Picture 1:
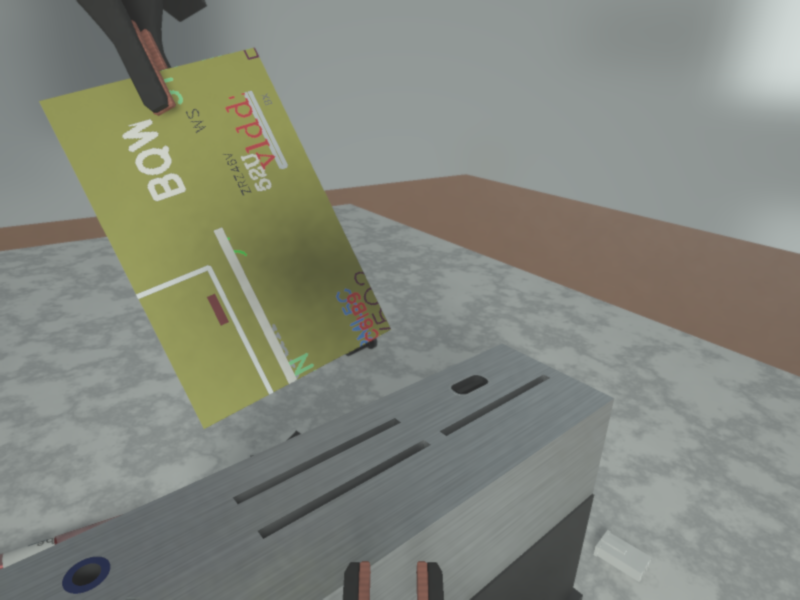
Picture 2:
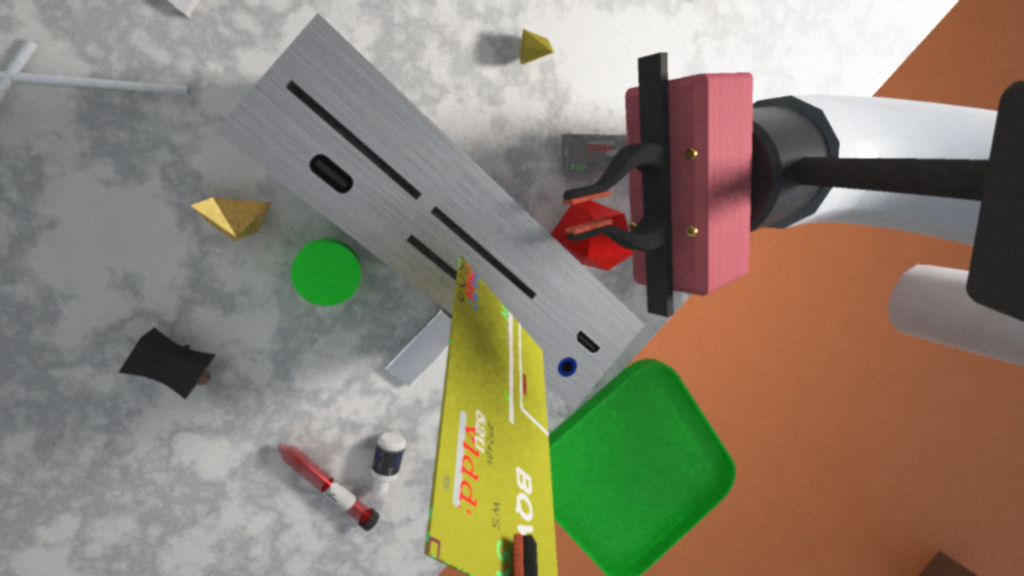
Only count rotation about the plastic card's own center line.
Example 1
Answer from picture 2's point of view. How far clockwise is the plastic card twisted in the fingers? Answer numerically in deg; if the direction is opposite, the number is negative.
-31.3
